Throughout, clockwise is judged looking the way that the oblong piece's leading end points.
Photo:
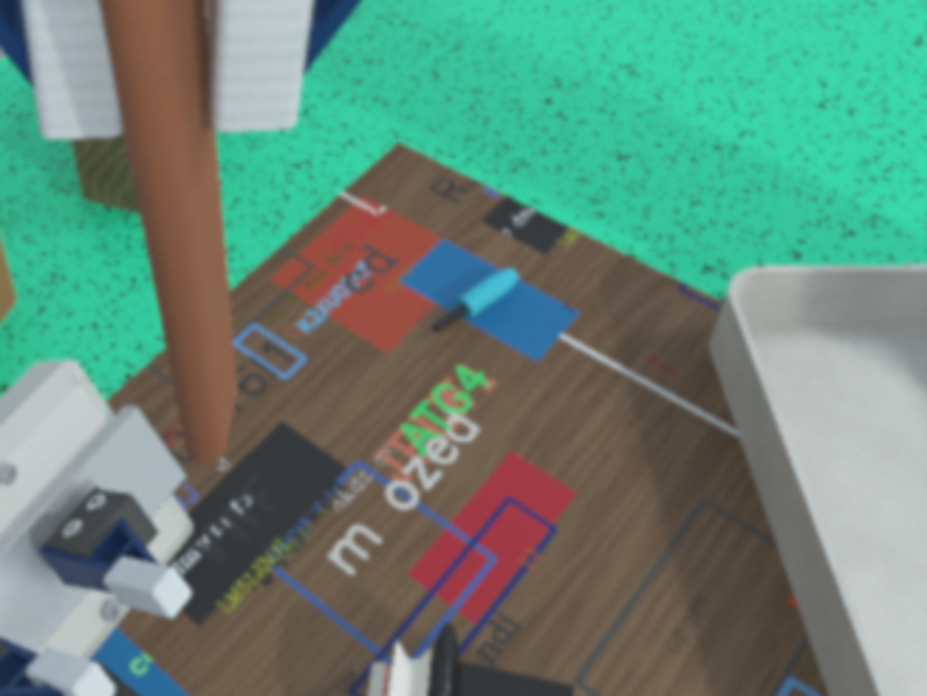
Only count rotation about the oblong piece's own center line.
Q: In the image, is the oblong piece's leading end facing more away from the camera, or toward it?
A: Away
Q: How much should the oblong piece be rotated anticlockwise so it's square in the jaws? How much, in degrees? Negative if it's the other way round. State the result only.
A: 17
